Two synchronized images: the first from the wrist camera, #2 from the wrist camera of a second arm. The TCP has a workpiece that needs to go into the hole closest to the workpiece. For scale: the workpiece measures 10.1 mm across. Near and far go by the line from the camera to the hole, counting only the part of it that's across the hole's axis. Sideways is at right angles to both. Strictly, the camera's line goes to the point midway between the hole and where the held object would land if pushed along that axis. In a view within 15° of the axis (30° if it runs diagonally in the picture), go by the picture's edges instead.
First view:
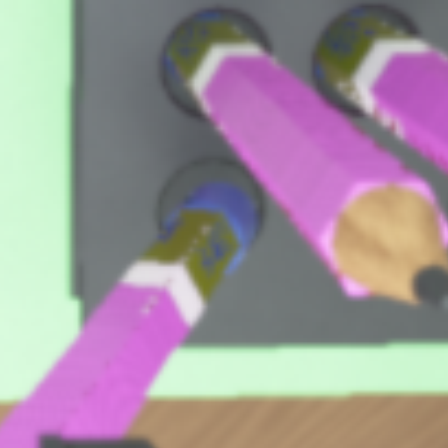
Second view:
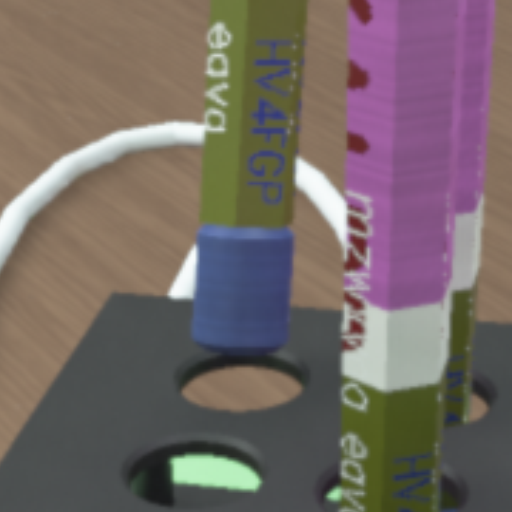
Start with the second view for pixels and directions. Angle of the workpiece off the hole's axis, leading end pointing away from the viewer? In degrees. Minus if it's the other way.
-18
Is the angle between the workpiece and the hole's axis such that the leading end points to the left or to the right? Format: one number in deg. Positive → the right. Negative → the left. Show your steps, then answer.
Leading end at (239,348)
30 mm back along its center line: (256,50)
If it were straight, that would be at (234,69)
The difference has a component of 23.0 px to the right
At about 10.27 px/mm, that's 23.0 / 10.27 = 2.2 mm
Its back end leans asin(2.2 / 30) = 4° that way, so its leading end points to the left
Answer: -4
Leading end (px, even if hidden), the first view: (219,218)
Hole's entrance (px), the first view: (211,211)
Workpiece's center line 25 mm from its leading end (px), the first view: (182,269)
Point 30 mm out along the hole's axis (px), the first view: (249,273)
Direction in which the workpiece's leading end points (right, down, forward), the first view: [0.32, -0.35, 0.88]
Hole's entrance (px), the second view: (241,376)
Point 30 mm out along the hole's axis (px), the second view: (237,103)
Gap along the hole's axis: 3.6 mm
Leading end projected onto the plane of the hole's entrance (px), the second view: (239,379)
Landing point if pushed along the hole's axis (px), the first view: (215,212)
